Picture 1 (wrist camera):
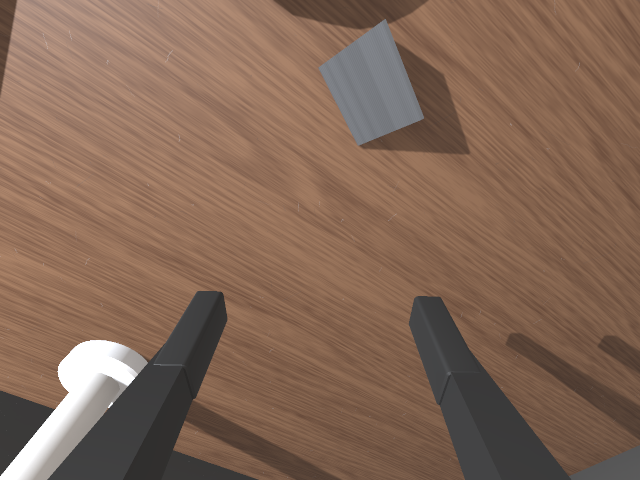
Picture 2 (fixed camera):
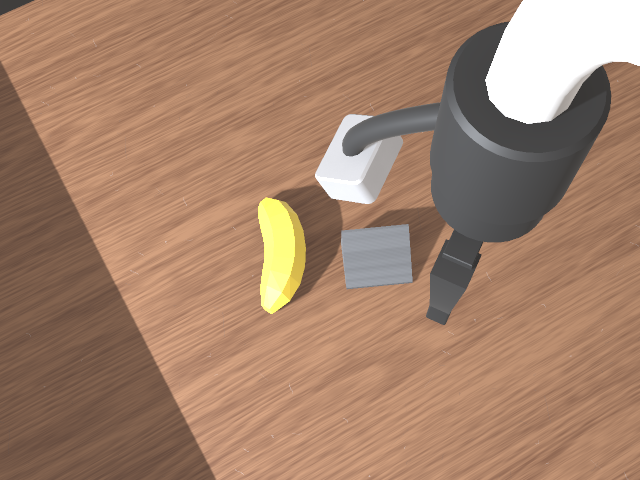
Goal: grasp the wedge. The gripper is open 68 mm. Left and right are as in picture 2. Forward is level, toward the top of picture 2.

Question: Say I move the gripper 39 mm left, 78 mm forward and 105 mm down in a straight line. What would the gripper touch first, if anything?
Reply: Nothing
